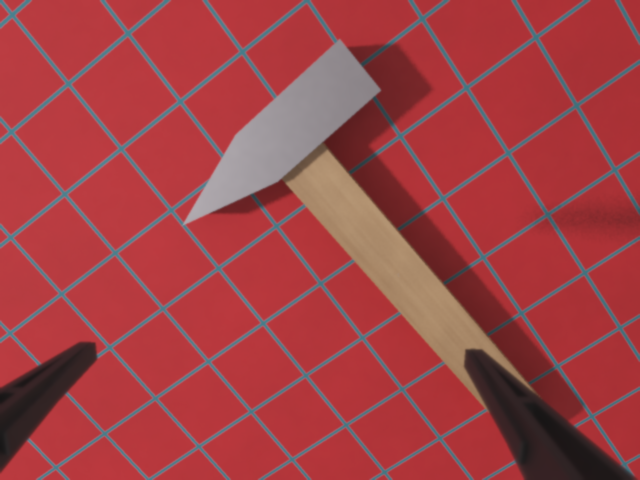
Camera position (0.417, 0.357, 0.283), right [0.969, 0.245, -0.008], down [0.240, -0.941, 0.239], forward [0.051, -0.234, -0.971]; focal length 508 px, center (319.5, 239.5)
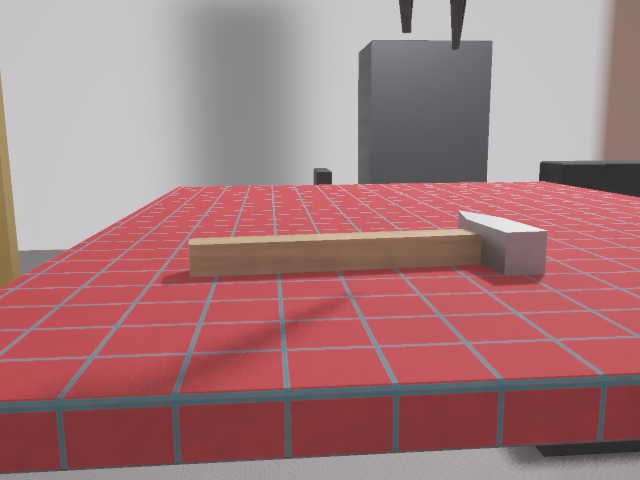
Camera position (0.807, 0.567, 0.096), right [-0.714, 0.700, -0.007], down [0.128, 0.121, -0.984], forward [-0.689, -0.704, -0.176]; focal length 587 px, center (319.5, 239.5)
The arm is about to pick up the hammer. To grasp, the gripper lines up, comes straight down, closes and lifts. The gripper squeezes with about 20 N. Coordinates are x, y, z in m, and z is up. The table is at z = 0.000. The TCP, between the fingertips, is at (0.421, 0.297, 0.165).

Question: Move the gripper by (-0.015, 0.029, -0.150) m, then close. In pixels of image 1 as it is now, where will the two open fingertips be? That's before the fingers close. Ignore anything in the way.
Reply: (201, 166) and (378, 169)

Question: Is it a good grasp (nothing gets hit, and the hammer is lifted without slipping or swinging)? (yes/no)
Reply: no

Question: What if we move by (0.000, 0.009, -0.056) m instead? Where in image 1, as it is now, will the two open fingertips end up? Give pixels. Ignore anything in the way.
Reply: (169, 256) and (429, 261)

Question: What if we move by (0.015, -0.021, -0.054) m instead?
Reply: (191, 345) and (444, 350)

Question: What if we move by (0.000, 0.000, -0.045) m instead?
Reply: (155, 290) and (428, 295)

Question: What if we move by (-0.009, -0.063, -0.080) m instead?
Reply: (134, 391) and (348, 395)

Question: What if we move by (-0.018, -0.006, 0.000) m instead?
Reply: (22, 355) and (387, 362)

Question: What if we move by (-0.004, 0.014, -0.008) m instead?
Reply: (104, 288) and (459, 294)

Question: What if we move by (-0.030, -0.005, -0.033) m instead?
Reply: (48, 295) and (342, 300)
